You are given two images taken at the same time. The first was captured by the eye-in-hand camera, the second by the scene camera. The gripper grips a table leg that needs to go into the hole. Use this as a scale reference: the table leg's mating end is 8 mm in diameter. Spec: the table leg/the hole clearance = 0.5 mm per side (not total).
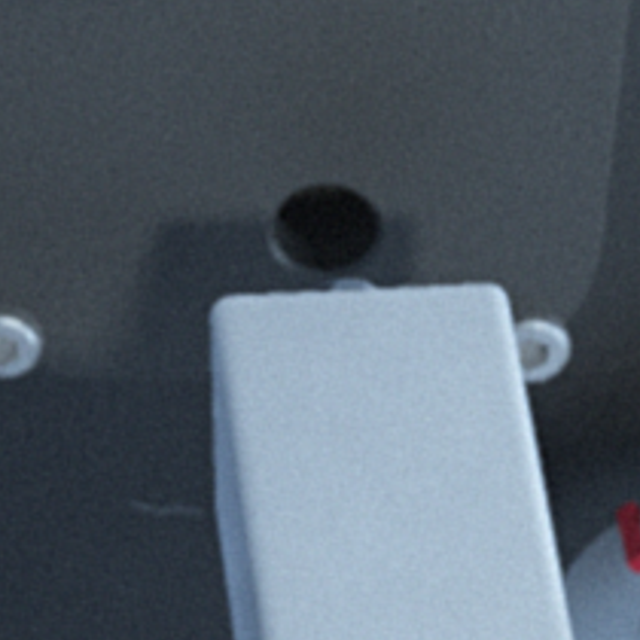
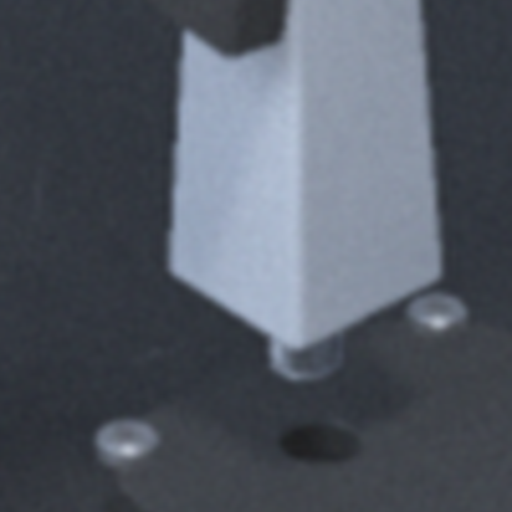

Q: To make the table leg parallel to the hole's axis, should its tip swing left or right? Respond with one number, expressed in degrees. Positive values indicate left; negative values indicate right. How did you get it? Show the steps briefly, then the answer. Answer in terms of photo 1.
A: Tip at (342, 317)
30 mm back along its center line: (389, 596)
If it were straight, that would be at (344, 612)
The difference has a component of 44.5 px right
At about 15.77 px/mm, that's 44.5 / 15.77 = 2.8 mm
Its back end leans asin(2.8 / 30) = 5° that way, so its tip points left
Answer: -5
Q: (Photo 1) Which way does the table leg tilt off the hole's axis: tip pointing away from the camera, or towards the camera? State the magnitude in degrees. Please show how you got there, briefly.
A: If it were straight, the table leg would be seen about 38° from end-on
It's seen about 36° from end-on
Its back end leans 38 - 36 = 2° towards the camera, so its tip points away from the camera
Answer: 2° away
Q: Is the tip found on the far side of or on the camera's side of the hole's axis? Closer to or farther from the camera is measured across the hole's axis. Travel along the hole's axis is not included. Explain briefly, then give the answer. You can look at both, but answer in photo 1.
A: Photo 1: tip at (342, 317), hole at (325, 232)
Photo 2: tip at (306, 360), hole at (321, 440)
Let g be the gap along the axis, d the offset away from photo 1's camera, and s the offset to the right in photo 1
s ≈ 1.4 mm
In photo 1 it looks 6.7 mm out along the axis: 0.58 g + 0.82 d - 0.01 s = 6.7
In photo 2 it looks 8.5 mm out along the axis: 0.86 g + 0.37 d - 0.35 s = 8.5
Solving: g = 10.0 mm, d = 1.1 mm
Answer: far side
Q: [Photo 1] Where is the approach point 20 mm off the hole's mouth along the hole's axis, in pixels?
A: (323, 389)
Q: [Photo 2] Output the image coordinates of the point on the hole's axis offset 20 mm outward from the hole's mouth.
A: (327, 276)
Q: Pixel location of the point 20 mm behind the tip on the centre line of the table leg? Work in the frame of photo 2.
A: (304, 199)
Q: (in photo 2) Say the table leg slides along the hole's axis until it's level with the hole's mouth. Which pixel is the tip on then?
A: (303, 439)
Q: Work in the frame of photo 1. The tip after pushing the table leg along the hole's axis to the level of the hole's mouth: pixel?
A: (342, 244)
